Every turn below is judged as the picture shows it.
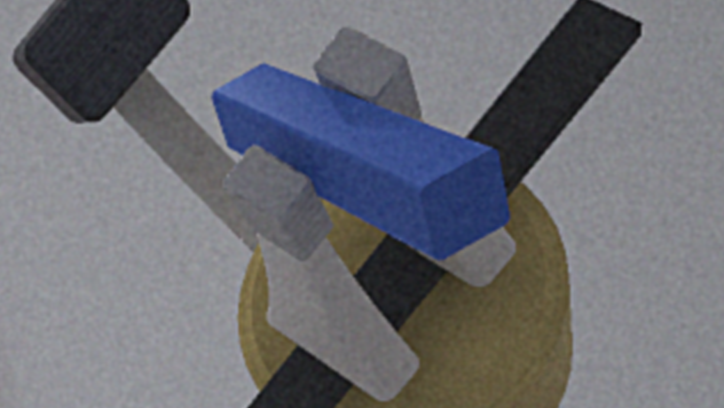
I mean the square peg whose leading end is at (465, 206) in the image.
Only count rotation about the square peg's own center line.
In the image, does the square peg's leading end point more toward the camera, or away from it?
toward
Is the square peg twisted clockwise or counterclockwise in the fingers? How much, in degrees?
clockwise, 24°
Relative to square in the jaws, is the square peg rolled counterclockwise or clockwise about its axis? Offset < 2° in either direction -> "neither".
clockwise
